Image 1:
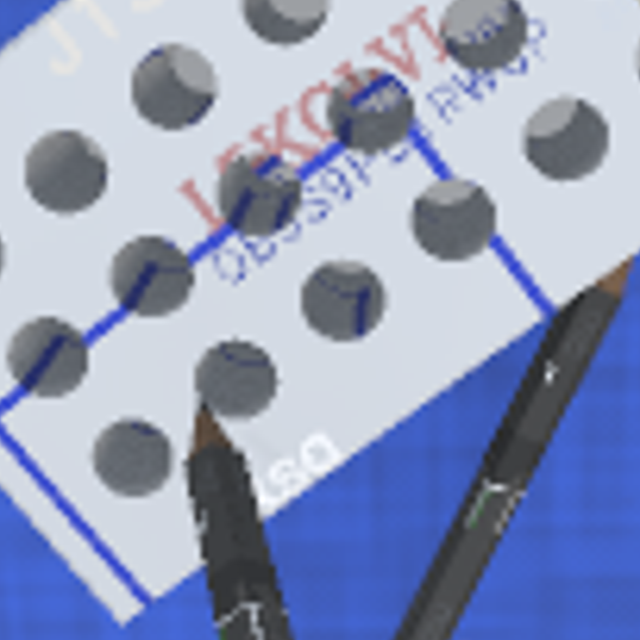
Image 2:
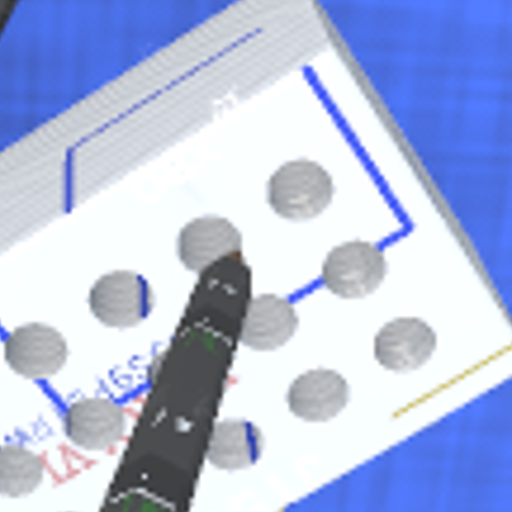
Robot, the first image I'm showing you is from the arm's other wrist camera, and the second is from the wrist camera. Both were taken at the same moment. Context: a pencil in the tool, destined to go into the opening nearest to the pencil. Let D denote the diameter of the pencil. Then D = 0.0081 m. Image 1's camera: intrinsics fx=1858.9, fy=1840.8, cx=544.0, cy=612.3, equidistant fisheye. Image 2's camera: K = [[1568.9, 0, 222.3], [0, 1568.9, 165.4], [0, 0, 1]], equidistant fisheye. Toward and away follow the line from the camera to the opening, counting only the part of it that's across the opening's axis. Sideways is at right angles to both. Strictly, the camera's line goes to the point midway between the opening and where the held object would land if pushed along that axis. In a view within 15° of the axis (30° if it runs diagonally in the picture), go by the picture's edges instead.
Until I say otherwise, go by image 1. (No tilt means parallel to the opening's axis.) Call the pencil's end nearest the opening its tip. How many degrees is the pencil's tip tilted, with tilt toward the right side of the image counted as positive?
-13.6°
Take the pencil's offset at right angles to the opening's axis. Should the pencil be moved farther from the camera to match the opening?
No
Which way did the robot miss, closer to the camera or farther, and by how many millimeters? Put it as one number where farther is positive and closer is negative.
+3 mm
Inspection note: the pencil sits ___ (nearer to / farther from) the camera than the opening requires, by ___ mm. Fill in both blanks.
Farther from, 3 mm
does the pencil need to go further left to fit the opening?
no
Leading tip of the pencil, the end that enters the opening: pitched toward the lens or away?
Toward the lens
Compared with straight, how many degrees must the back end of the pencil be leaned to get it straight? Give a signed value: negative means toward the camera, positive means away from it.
-6.4°
